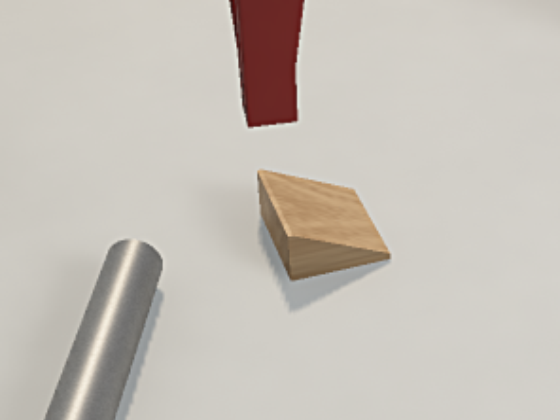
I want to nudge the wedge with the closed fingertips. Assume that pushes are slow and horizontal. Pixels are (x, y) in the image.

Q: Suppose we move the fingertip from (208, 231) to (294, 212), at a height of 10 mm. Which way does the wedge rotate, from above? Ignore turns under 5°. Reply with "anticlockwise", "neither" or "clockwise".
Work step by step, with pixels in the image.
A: In the image, it goes mostly right.
The center of mass is at (310, 223).
The push's line passes above the center of mass.
Pushing right, above the center of mass, turns it clockwise.
Answer: clockwise
